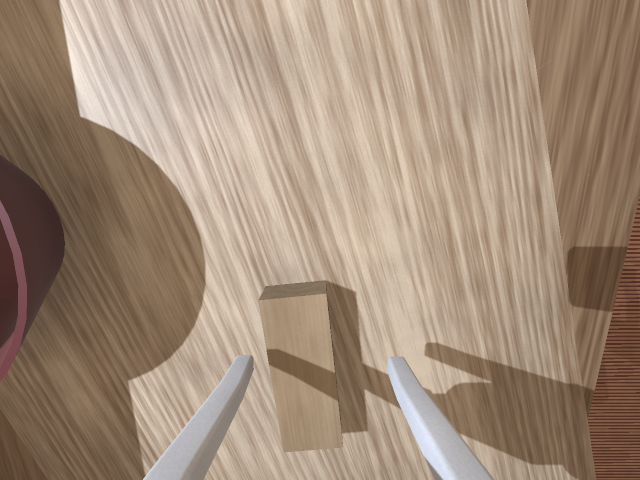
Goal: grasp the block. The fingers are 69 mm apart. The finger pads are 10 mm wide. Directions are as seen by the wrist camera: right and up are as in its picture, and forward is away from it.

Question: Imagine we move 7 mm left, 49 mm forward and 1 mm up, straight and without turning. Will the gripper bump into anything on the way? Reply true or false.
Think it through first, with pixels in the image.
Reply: Path of the gripper's tip: [320, 364] to [310, 331]
Height above the table: 34 mm to -14 mm
After 36 mm, a finger hits the table at [378, 332].
Answer: true
